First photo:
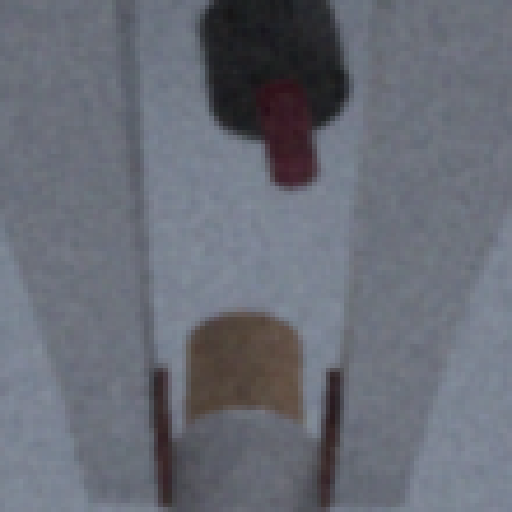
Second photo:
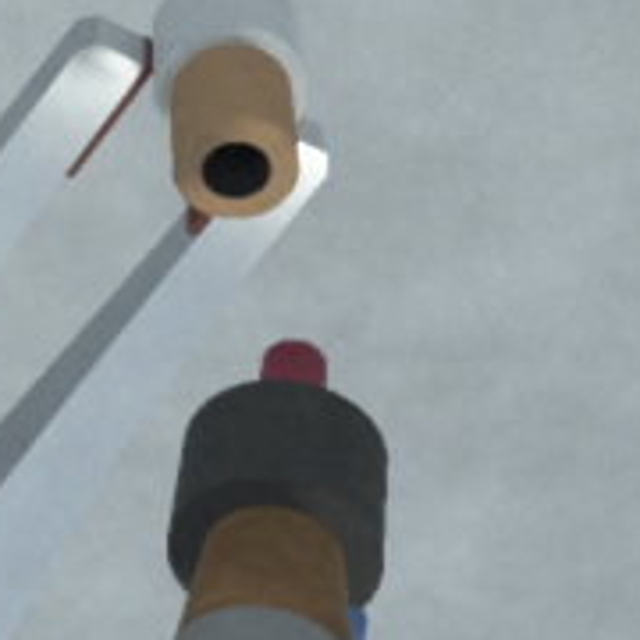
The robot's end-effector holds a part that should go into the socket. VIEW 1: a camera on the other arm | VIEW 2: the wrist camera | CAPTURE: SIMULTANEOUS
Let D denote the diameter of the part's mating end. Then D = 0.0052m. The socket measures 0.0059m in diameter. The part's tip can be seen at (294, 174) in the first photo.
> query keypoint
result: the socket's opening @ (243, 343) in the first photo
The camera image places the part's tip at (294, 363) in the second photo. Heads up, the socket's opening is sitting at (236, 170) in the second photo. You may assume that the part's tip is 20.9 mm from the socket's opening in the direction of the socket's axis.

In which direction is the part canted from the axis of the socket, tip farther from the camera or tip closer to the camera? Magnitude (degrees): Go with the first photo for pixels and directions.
Farther, 4 degrees
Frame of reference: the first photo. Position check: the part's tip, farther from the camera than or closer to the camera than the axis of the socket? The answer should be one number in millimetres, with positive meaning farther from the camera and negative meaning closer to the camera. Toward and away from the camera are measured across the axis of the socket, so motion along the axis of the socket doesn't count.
-1.3
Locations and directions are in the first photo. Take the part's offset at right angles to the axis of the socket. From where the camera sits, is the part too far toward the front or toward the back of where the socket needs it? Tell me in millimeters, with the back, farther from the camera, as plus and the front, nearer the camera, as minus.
-1.3 mm
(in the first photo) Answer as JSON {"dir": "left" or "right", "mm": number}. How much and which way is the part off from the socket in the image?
{"dir": "right", "mm": 5.4}
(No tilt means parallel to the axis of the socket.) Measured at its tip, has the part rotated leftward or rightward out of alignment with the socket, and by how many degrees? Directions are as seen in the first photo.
Rightward, 7°
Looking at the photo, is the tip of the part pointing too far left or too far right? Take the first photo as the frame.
It's pointing too far right.
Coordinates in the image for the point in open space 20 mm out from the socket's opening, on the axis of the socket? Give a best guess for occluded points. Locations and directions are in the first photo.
(242, 190)
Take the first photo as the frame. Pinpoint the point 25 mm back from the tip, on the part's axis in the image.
(263, 5)
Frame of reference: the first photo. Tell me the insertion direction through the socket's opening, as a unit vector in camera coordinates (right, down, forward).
[0.00, 0.88, -0.47]
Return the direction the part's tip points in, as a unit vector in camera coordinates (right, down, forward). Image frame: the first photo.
[0.12, 0.90, -0.41]
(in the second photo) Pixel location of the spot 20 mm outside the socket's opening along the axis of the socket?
(247, 315)
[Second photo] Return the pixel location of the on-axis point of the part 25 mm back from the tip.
(270, 591)
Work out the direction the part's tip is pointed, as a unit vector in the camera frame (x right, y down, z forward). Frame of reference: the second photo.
[0.22, -0.56, 0.80]
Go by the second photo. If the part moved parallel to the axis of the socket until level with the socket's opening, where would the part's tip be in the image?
(278, 208)
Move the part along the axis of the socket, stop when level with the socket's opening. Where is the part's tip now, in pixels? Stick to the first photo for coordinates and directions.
(300, 334)
